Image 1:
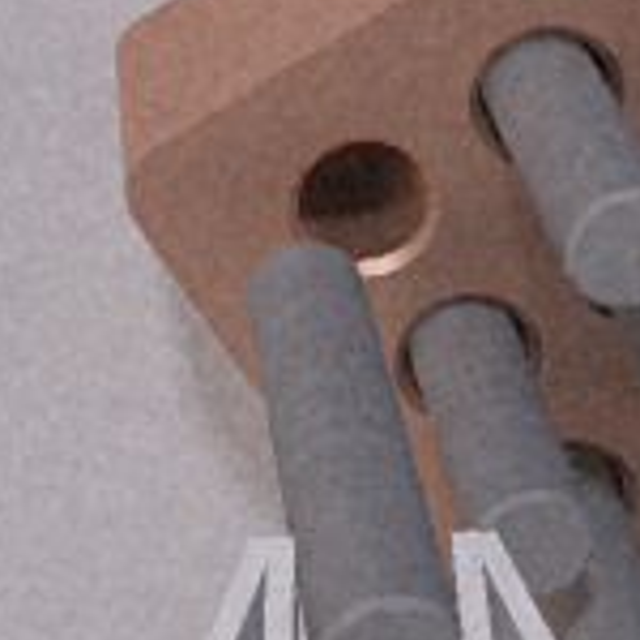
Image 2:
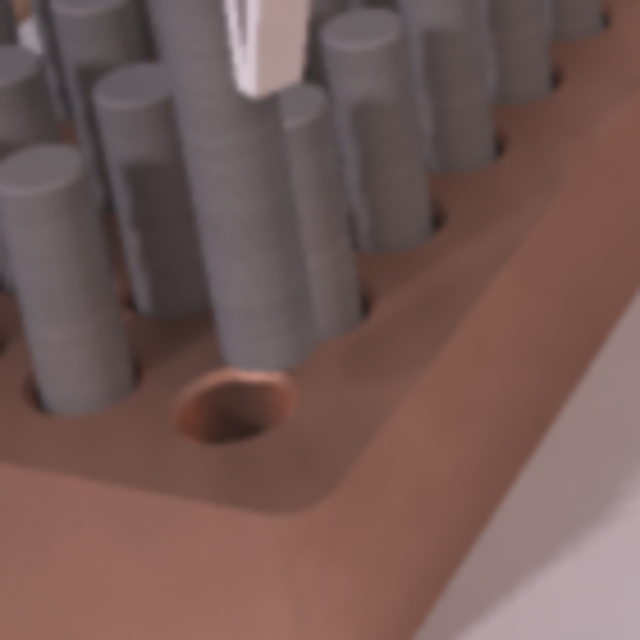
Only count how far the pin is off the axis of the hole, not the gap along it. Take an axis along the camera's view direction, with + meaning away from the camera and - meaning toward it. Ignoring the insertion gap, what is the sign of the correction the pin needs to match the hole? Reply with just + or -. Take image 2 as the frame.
+

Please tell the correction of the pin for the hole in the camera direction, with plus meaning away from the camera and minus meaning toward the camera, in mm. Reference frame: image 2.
+5.5 mm

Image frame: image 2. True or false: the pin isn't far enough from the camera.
True

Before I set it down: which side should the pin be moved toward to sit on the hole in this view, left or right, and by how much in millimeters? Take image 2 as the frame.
Left, 5.3 millimeters

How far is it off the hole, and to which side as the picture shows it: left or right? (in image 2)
5.3 mm to the right
